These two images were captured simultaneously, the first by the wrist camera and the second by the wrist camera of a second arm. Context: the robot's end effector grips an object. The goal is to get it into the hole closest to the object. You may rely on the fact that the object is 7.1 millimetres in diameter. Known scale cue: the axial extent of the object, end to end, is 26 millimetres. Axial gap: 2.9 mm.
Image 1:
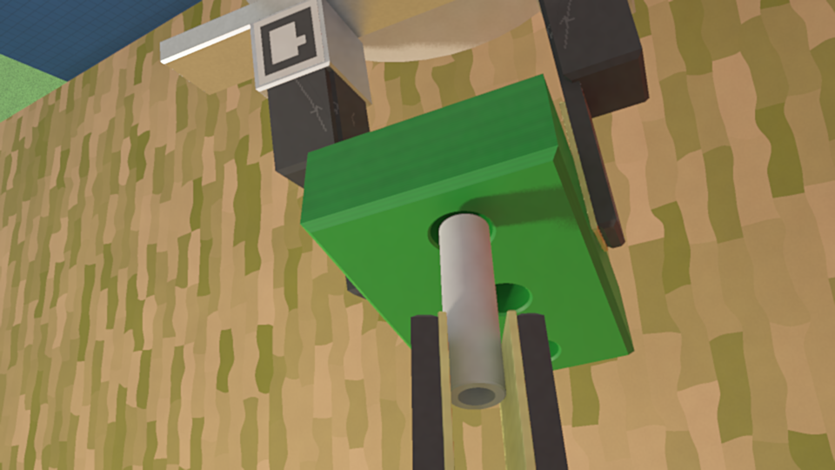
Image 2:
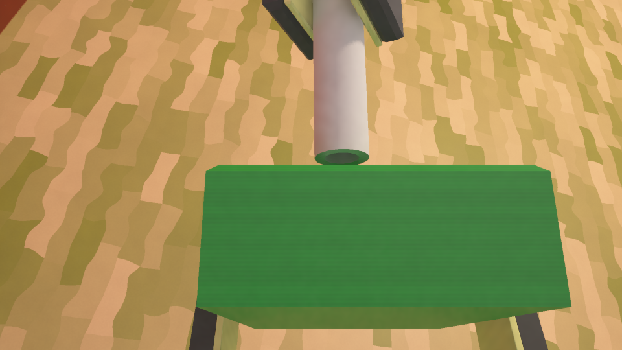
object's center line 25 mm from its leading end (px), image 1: (475,387)
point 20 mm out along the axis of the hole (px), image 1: (470,350)
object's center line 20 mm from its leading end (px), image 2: (338,24)
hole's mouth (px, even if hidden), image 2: (352,188)
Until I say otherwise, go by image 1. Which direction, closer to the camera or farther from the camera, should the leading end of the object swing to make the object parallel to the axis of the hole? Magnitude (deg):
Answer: closer, 2°
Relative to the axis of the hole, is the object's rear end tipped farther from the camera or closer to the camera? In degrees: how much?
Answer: closer, 2°
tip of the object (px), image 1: (464,230)
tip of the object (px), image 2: (341,158)
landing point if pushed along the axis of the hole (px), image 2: (342,179)
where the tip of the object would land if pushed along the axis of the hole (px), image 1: (462,215)
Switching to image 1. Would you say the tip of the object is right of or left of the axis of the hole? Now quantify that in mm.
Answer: right, 0.4 mm
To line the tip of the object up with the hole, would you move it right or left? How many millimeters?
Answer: left, 0.4 mm
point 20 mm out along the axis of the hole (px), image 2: (349,59)
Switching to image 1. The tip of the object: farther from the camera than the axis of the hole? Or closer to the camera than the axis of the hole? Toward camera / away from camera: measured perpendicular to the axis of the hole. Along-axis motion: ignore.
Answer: closer
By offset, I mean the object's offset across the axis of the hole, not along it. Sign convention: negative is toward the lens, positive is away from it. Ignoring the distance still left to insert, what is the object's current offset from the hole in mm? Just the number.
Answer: -4.1
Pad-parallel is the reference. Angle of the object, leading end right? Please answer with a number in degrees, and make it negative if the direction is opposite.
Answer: 0
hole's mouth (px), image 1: (461,233)
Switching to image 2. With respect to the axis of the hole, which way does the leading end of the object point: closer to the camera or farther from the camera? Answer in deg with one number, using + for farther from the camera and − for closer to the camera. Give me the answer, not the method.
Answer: 2
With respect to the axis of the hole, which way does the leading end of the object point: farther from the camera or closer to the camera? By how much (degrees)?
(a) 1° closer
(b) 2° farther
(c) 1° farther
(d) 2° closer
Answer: b
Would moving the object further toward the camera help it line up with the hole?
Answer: No
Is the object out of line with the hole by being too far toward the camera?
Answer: Yes
